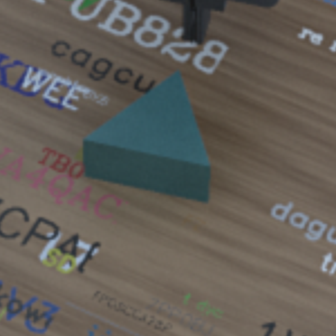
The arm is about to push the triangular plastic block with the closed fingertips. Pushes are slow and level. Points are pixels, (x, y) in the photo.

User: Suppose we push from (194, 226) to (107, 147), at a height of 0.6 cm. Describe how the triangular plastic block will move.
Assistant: It slides, and turns clockwise by about 20° (seen from above).
